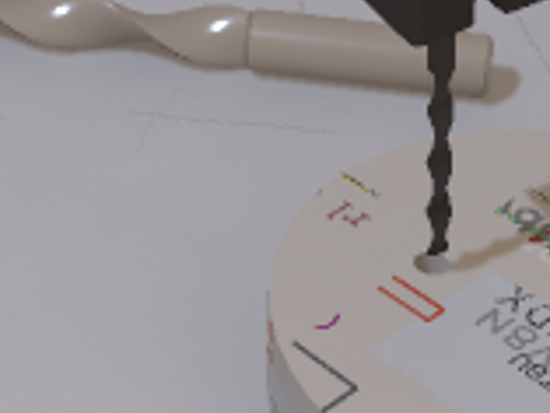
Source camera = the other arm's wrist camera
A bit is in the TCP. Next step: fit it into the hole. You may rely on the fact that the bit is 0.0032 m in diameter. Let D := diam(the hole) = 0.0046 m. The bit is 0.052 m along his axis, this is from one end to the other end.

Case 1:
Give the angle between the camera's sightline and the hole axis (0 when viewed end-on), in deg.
50
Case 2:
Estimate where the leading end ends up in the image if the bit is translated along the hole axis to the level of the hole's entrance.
[434, 275]
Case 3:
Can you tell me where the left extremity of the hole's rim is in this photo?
[414, 260]
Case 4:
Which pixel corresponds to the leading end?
[437, 250]
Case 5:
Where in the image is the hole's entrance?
[432, 262]
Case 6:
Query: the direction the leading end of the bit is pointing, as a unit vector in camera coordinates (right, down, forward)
[0.06, 0.78, 0.63]
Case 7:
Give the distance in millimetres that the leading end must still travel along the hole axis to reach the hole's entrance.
4.1 mm
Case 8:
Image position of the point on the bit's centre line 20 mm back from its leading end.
[440, 127]
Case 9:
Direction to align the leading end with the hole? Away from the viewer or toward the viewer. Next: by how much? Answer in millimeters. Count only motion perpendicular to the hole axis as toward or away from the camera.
2.4 mm away
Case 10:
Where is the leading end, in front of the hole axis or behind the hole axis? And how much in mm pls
2.4 mm in front
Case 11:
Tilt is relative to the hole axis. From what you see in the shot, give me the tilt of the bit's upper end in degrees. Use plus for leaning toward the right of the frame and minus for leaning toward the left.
-4°
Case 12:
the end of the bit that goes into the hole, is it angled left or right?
right
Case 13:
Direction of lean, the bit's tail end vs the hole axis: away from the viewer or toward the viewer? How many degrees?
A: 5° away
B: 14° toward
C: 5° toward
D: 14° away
C
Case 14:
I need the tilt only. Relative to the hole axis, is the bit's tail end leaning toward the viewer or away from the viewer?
Toward
